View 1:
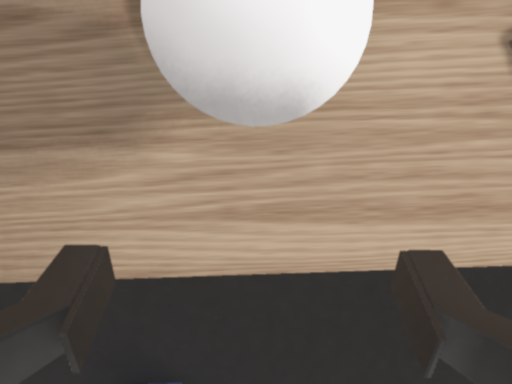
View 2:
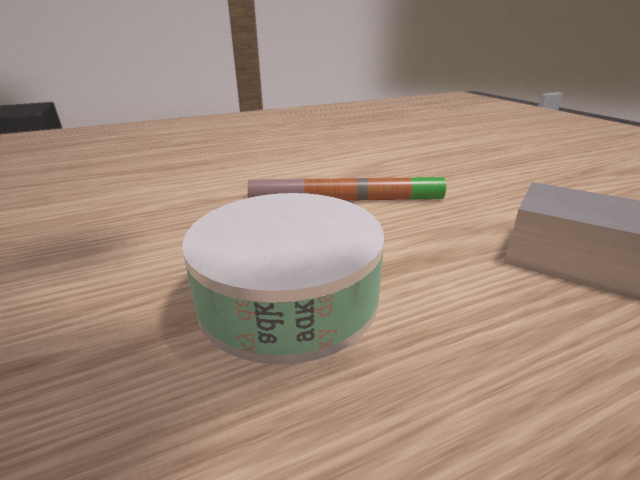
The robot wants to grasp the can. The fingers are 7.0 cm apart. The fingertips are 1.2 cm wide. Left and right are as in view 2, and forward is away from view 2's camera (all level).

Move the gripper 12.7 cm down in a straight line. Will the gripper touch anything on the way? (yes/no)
yes
